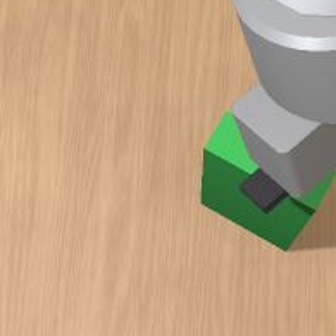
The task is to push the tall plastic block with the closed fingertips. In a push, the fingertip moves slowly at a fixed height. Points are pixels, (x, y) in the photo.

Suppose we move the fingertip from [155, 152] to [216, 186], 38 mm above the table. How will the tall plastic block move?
It slides along with almost no turn.
